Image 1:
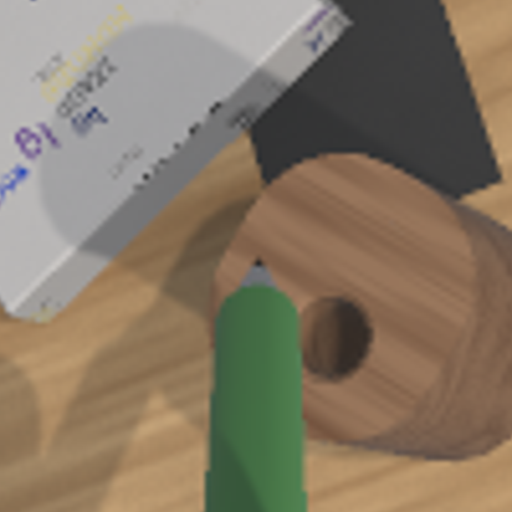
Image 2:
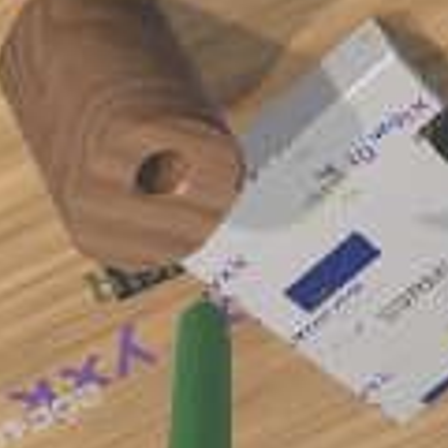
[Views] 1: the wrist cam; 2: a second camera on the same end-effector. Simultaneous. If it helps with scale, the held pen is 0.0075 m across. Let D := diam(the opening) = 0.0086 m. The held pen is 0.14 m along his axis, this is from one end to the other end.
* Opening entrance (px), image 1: (327, 336)
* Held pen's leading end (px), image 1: (258, 262)
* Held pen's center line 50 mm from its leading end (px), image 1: (255, 476)
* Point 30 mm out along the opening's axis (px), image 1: (214, 303)
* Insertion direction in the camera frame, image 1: [0.37, 0.15, 0.92]
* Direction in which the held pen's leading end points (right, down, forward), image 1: [0.00, -0.30, 0.95]
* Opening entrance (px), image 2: (164, 176)
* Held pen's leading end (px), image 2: (205, 292)
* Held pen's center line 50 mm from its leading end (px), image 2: (201, 410)
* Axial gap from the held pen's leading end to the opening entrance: 21.2 mm
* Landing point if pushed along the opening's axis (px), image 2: (159, 201)
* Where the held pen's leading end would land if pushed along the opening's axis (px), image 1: (334, 288)
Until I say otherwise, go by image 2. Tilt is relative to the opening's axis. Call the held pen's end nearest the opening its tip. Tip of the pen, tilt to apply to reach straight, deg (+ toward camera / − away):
33°
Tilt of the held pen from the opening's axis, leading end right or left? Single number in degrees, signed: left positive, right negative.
-8
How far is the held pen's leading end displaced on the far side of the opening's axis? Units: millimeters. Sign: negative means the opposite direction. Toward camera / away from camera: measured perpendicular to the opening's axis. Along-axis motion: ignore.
4.3
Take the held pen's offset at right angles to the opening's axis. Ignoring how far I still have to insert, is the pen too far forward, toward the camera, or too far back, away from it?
It's too far back.
